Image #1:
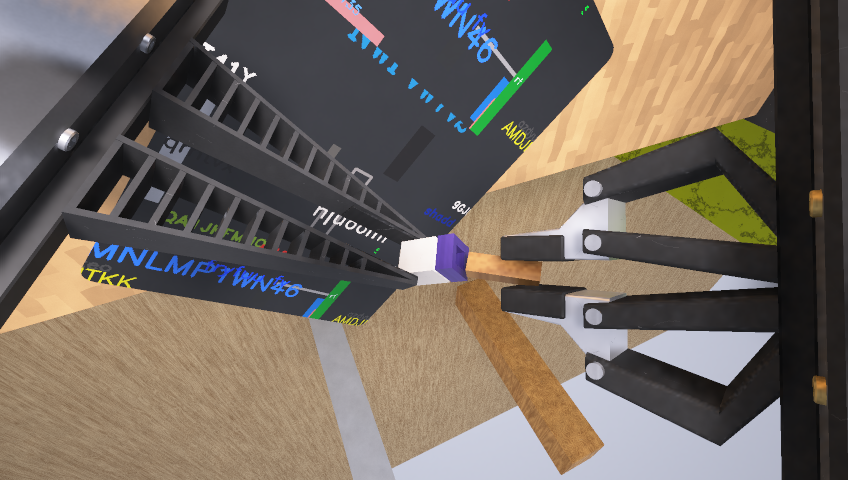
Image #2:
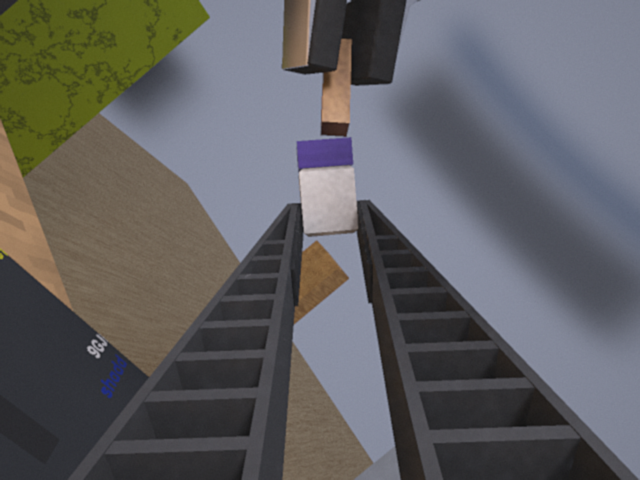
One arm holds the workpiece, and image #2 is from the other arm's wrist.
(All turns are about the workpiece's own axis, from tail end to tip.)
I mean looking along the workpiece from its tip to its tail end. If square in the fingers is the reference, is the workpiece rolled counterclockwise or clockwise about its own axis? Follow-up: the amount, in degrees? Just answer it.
counterclockwise, 24°
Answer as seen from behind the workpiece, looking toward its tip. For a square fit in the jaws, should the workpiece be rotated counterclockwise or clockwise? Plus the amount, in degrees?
counterclockwise, 24°
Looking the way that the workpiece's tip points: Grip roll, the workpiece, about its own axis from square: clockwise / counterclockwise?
clockwise
